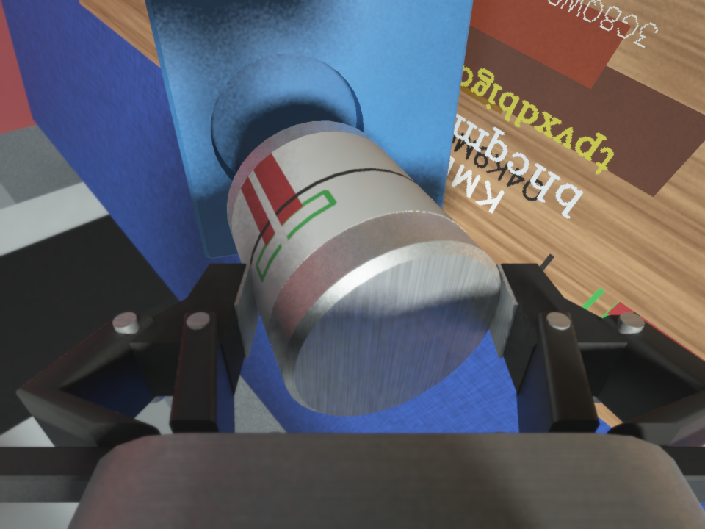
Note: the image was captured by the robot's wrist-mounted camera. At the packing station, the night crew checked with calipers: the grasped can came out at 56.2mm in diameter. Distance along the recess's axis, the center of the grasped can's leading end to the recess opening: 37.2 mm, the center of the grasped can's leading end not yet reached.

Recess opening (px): [290, 135]
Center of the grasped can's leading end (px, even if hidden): [311, 200]
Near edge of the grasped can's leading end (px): [285, 132]
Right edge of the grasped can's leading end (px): [380, 168]
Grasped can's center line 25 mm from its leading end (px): [338, 243]
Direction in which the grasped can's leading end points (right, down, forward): [-0.39, -0.61, 0.69]
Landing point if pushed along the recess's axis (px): [294, 156]
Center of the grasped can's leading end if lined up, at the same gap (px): [307, 177]
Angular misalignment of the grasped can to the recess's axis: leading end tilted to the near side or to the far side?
Near side
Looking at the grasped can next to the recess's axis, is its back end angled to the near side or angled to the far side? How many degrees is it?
Far side, 6 deg
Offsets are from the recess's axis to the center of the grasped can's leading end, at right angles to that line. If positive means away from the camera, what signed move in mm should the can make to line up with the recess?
-8.4 mm
